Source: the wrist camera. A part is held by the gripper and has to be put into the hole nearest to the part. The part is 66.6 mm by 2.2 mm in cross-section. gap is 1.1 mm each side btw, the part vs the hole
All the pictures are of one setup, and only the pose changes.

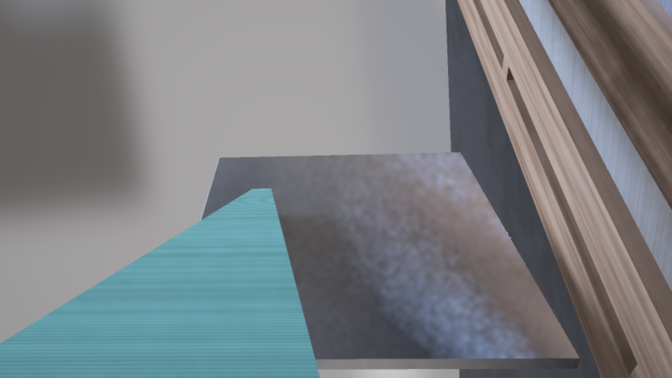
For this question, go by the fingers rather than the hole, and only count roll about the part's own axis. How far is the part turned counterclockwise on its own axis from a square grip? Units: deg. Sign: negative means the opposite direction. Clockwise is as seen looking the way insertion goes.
-7

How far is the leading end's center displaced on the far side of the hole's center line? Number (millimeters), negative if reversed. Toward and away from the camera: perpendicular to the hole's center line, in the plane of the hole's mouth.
+6

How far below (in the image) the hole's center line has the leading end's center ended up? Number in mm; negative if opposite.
+7

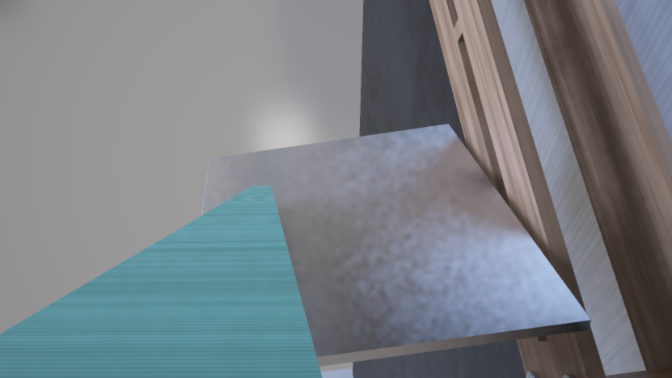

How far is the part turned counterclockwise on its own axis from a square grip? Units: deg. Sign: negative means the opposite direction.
-10

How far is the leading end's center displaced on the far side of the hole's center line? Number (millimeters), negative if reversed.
-5

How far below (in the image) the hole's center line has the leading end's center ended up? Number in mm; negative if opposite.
+6
